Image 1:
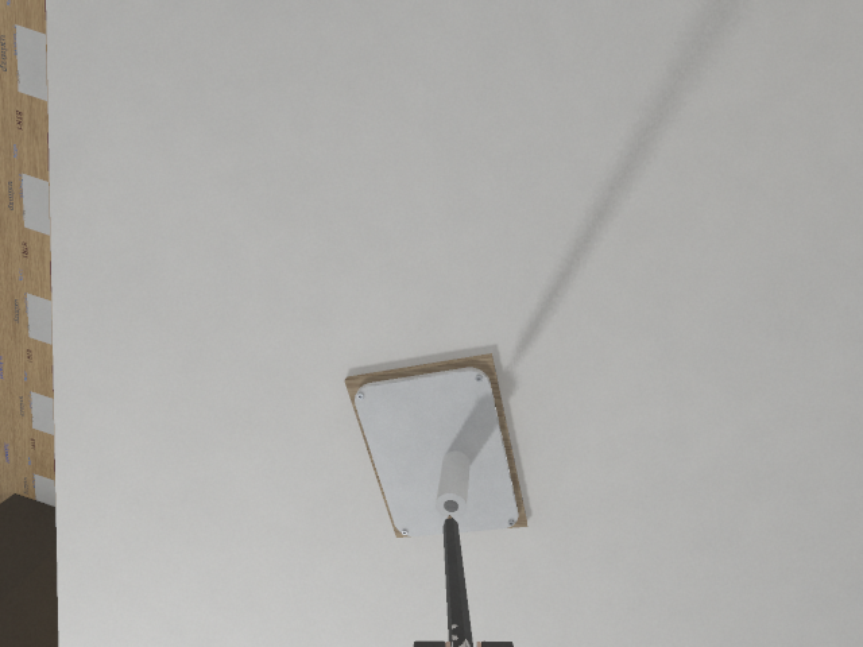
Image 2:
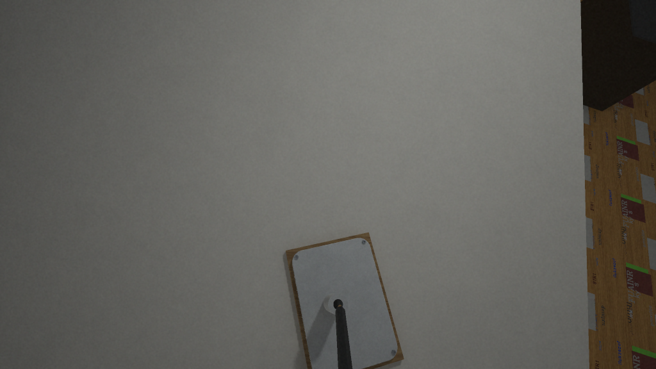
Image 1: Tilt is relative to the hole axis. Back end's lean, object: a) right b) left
a
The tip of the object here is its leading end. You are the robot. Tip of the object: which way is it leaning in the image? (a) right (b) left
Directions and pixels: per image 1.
b
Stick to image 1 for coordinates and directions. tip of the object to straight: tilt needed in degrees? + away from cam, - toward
-21°
